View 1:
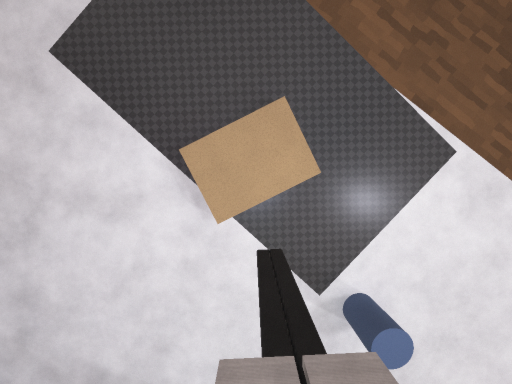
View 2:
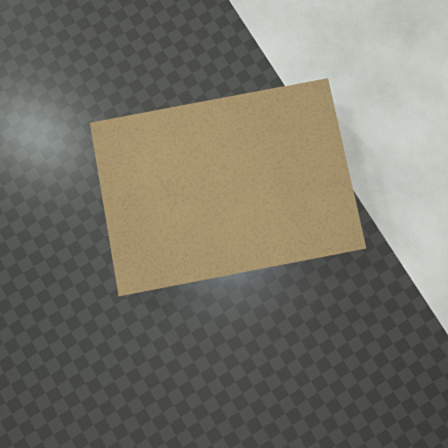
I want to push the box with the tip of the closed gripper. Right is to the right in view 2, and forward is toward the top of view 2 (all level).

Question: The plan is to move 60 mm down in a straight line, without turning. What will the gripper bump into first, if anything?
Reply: Nothing
